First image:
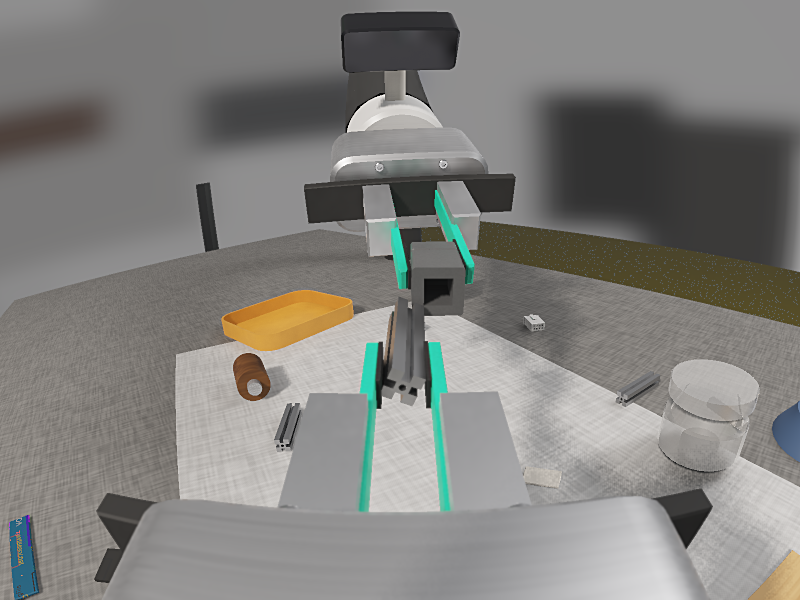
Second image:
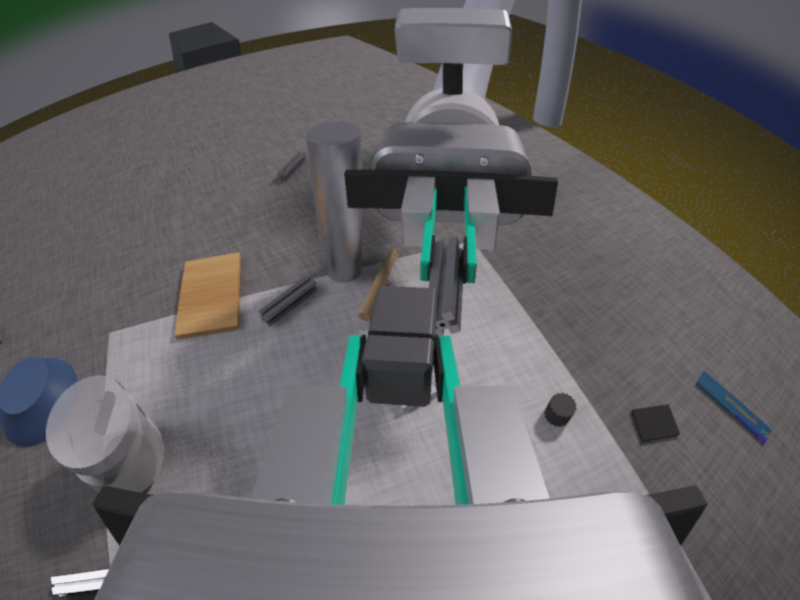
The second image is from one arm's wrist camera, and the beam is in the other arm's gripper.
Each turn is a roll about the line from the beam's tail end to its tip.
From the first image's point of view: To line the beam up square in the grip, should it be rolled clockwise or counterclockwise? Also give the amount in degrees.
Counterclockwise, 22°
